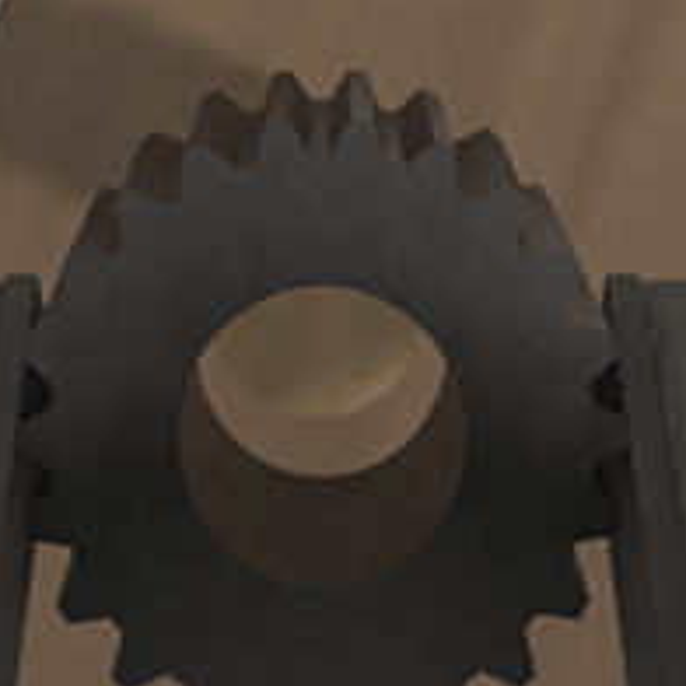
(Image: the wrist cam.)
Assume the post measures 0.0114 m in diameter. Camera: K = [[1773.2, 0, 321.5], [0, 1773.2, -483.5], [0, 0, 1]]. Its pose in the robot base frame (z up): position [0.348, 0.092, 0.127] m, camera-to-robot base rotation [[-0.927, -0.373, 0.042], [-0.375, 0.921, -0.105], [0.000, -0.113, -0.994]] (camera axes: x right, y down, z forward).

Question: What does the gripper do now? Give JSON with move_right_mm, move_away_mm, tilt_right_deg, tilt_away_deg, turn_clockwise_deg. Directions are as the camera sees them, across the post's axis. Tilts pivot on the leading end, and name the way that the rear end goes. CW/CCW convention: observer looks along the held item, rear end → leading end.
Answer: {"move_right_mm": -0.2, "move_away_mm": 0.0, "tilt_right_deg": 0, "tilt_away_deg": 0, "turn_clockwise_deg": 0}
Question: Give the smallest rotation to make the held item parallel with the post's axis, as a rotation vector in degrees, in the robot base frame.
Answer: [0, 0, 0]
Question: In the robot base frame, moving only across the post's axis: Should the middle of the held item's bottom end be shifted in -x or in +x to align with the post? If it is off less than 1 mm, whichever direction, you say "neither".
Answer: neither
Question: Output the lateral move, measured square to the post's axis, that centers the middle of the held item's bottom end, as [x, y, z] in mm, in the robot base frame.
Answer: [0.2, 0.1, 0.0]
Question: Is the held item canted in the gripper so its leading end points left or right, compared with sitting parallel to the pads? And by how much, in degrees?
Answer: 0.0°
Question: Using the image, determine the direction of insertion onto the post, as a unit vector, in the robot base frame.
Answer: [0.00, 0.00, -1.00]
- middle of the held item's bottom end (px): (321, 344)
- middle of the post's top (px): (318, 300)
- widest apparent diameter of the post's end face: 232 px
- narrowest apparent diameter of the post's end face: 221 px
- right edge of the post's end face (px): (429, 300)
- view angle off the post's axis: 17.3°
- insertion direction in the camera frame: [0.00, 0.11, 0.99]
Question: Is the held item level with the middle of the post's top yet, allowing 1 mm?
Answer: no
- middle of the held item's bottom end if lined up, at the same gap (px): (318, 344)
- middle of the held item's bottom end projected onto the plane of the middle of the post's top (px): (321, 300)
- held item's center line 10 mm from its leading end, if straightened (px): (322, 427)
